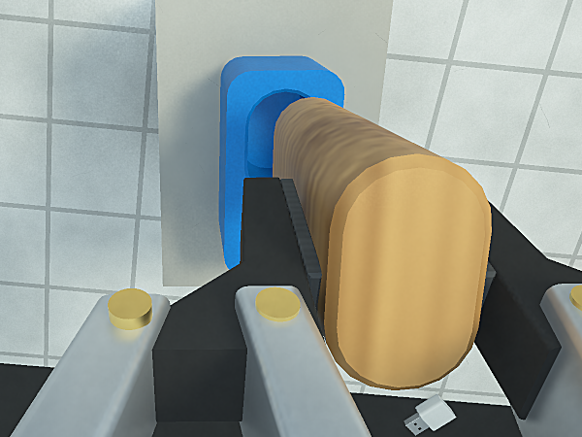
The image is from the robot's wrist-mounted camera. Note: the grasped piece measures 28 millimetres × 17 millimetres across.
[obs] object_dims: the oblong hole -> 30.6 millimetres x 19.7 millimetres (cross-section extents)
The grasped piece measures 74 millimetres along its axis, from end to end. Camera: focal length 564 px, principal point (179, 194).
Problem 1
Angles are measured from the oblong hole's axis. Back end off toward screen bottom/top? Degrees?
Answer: Toward screen top, 7°
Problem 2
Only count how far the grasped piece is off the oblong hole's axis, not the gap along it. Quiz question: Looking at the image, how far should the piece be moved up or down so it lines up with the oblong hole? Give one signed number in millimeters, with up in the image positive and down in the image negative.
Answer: -5 mm
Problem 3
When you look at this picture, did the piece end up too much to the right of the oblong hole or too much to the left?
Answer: right
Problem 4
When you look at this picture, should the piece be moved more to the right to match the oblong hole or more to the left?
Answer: left
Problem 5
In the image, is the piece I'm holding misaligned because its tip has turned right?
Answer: Yes
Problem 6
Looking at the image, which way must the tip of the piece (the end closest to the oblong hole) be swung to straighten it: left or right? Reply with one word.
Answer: left
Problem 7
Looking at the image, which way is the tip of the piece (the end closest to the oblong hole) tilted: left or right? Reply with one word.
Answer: right
